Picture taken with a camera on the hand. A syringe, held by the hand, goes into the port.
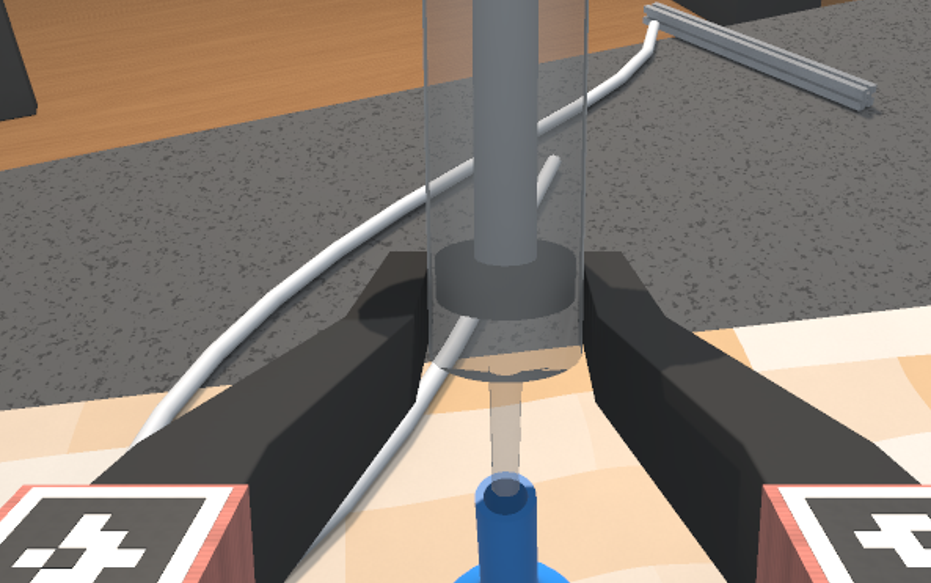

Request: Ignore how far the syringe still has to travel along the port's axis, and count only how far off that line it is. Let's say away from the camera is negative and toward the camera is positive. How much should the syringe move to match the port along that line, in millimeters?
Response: +1 mm
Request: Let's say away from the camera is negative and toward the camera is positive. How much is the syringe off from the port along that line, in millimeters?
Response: -1 mm
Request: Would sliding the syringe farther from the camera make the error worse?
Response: Yes
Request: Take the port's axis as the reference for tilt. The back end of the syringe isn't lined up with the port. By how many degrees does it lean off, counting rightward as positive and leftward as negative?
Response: +2°
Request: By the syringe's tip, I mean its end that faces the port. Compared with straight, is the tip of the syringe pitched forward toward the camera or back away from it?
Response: The tip is pitched forward toward the camera.
